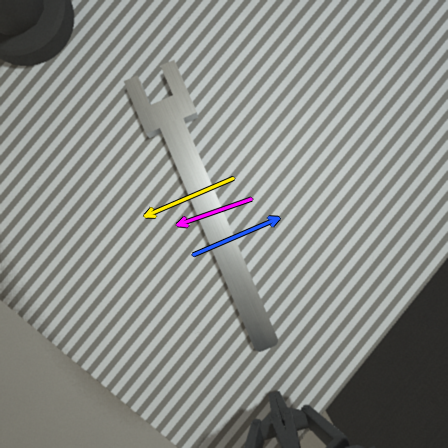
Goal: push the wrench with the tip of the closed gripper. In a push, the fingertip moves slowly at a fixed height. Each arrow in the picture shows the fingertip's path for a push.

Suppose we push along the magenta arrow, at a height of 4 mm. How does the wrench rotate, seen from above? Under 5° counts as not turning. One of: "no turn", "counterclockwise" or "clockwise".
clockwise
